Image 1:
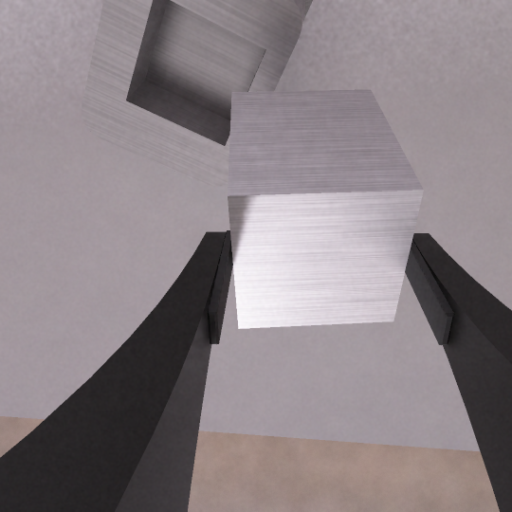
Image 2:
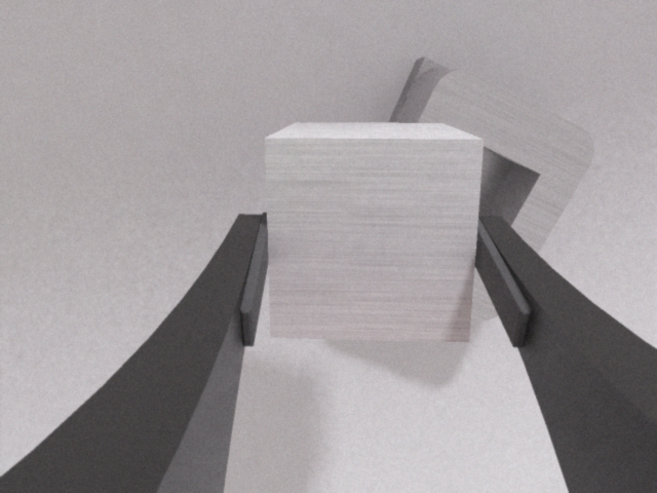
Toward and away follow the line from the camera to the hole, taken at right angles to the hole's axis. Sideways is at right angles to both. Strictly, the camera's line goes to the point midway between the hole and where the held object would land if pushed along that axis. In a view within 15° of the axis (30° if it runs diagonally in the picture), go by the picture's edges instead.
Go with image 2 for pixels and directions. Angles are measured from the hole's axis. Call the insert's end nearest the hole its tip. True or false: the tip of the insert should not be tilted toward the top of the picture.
False
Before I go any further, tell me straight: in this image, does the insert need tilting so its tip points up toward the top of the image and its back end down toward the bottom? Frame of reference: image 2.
Yes
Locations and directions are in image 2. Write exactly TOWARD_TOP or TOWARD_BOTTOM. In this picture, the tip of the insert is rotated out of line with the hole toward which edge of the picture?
TOWARD_BOTTOM
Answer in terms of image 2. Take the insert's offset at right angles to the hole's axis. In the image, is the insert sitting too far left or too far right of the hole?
Left
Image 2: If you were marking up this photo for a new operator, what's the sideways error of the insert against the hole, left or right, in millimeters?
Left, 39.6 mm
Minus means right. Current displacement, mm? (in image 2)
39.6 mm
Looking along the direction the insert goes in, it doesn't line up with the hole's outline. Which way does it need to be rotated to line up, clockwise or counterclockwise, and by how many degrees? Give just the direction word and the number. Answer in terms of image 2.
clockwise 25
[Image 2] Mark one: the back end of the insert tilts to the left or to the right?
left
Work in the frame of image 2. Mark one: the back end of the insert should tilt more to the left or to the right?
right
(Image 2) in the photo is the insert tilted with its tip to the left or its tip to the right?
right
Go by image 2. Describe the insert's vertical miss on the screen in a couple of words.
Too far up
